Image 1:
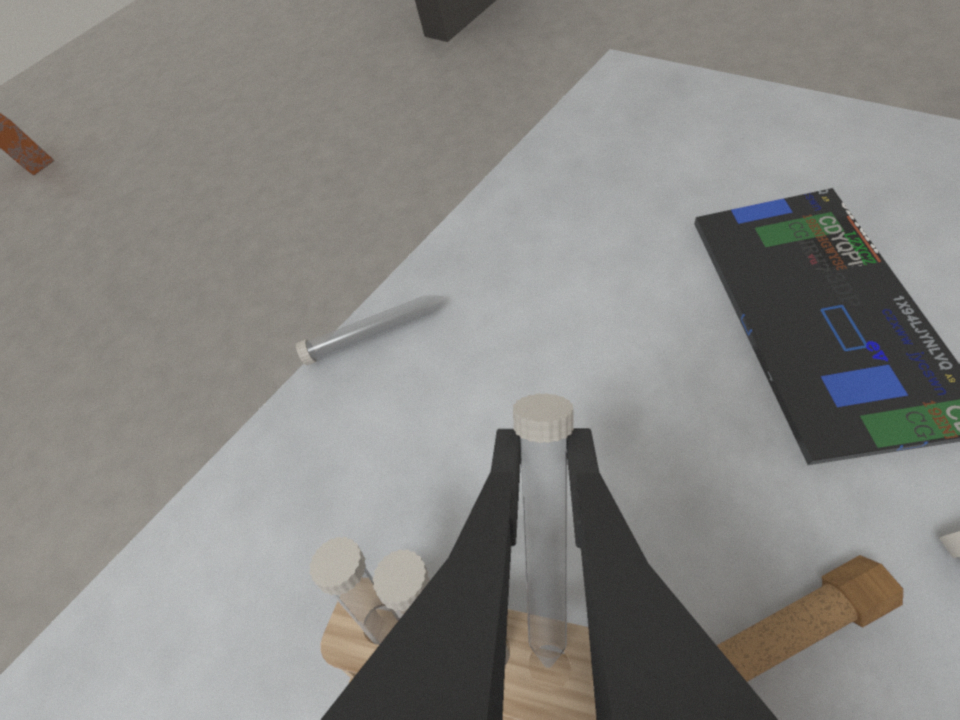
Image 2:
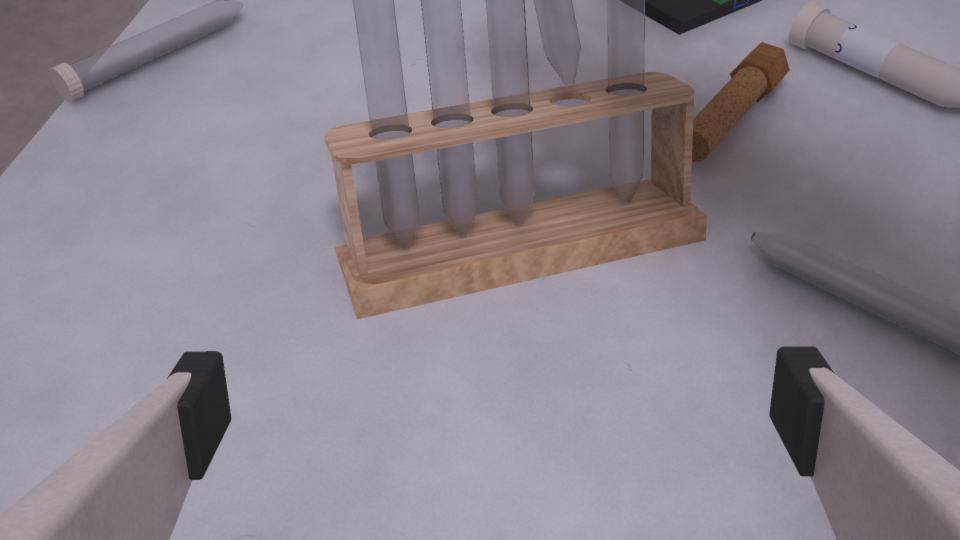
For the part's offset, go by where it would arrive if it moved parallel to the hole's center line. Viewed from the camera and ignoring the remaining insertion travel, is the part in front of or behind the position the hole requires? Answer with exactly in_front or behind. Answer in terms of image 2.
in_front

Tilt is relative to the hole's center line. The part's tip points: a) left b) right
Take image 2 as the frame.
b

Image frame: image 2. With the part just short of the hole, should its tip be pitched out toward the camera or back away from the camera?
Back away from the camera

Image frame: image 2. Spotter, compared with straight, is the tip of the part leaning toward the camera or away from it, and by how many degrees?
Toward the camera, 19°

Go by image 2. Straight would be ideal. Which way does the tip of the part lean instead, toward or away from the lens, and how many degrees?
Toward the lens, 19°
